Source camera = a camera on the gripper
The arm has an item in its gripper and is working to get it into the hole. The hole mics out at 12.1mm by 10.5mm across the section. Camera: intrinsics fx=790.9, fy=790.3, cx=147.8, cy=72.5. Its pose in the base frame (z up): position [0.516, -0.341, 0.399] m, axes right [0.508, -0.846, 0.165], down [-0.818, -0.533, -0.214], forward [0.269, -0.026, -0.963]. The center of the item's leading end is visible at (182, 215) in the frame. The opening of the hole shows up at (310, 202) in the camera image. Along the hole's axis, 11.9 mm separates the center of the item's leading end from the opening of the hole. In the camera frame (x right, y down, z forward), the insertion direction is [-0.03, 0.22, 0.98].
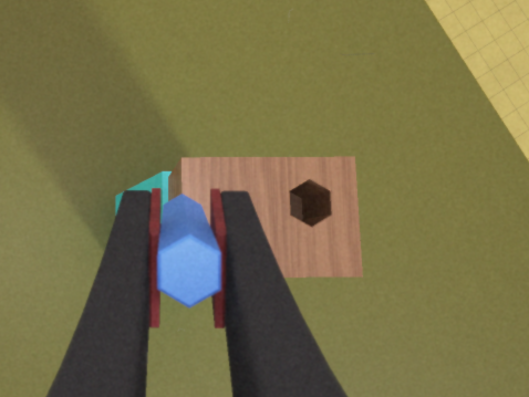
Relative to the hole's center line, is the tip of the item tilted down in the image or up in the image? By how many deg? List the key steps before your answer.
Tip at (182, 215)
50 mm back along its center line: (186, 245)
If it were straight, that would be at (203, 204)
The difference has a component of 41.3 px down in the image
At about 5.78 px/mm, that's 41.3 / 5.78 = 7.1 mm
Its rear end leans asin(7.1 / 50) = 8° that way, so its tip points up in the image
Answer: 8° up
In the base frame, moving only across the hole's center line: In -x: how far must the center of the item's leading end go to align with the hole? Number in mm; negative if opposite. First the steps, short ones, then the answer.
Move right ≈ 33.8 mm, along [0.51, -0.85, 0.13]
Move down in the image ≈ -3.7 mm, along [-0.86, -0.52, 0.00]
x: 33.8 × 0.51 + -3.7 × -0.86 = 20.4 mm
Answer: -20.4
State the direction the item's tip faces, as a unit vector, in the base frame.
[0.22, -0.09, -0.97]
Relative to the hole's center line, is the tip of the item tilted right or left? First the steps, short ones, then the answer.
Tip at (182, 215)
50 mm back along its center line: (186, 245)
If it were straight, that would be at (203, 204)
The difference has a component of 17.9 px left
At about 5.67 px/mm, that's 17.9 / 5.67 = 3.2 mm
Its rear end leans asin(3.2 / 50) = 4° that way, so its tip points right
Answer: Right
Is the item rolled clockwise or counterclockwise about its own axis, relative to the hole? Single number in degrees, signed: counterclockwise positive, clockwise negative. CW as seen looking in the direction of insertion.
-1
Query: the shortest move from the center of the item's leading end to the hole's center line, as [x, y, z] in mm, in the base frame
[20.4, -26.8, 4.4]
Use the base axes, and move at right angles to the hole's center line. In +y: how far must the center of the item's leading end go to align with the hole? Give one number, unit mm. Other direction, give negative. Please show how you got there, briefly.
Move right ≈ 33.8 mm, along [0.51, -0.85, 0.13]
Move down in the image ≈ -3.7 mm, along [-0.86, -0.52, 0.00]
y: 33.8 × -0.85 + -3.7 × -0.52 = -26.8 mm
Answer: -26.8
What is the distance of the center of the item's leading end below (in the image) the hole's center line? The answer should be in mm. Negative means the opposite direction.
3.7
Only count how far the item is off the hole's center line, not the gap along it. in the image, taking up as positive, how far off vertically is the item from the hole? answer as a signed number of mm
-3.7 mm
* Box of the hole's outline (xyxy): [289, 180, 331, 225]
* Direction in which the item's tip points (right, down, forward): [0.03, 0.07, 1.00]
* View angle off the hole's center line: 14°
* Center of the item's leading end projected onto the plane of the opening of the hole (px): (178, 217)
